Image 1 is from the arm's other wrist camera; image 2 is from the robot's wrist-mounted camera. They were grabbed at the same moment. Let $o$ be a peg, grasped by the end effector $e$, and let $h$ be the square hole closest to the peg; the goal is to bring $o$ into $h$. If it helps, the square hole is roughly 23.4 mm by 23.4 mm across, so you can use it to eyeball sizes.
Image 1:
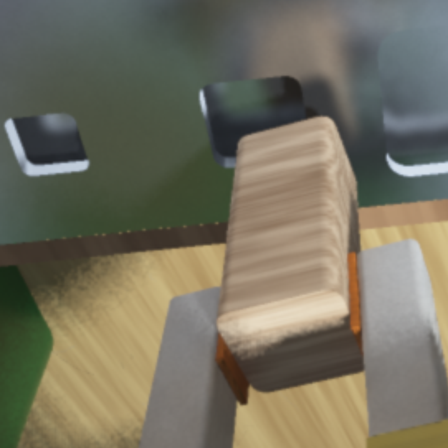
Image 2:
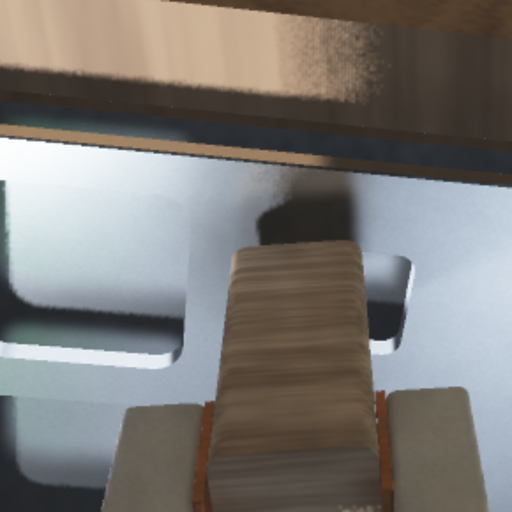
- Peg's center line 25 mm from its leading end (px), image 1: (296,240)

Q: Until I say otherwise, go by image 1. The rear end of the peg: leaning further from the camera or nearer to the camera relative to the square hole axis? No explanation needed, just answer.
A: Further

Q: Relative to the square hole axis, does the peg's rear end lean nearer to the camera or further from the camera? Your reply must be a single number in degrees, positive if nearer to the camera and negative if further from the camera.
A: -3
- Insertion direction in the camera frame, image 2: [-0.03, -0.51, 0.86]
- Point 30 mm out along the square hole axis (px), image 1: (247,202)
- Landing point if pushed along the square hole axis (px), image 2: (301,268)
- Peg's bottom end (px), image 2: (301,297)
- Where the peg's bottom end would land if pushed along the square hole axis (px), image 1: (298,143)
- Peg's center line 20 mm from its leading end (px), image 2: (300,369)
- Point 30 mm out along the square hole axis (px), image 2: (350,415)

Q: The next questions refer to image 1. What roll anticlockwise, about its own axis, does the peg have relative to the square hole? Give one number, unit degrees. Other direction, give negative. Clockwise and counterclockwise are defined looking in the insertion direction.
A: +11
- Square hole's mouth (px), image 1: (256,123)
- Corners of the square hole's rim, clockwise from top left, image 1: (196,85), (299,74), (312,158), (215,168)

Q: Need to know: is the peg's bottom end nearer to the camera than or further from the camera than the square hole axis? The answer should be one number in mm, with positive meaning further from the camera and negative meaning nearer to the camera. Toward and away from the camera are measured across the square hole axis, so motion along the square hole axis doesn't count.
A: +4.9

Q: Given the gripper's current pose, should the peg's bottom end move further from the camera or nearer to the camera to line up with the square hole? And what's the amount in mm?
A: 4.9 mm nearer
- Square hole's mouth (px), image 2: (346,302)
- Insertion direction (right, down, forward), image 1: [-0.03, -0.51, 0.86]
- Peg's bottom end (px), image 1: (298,164)
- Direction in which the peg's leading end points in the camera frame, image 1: [-0.03, -0.55, 0.83]
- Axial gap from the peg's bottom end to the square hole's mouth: 8.8 mm
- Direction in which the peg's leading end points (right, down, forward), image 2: [-0.04, -0.47, 0.88]
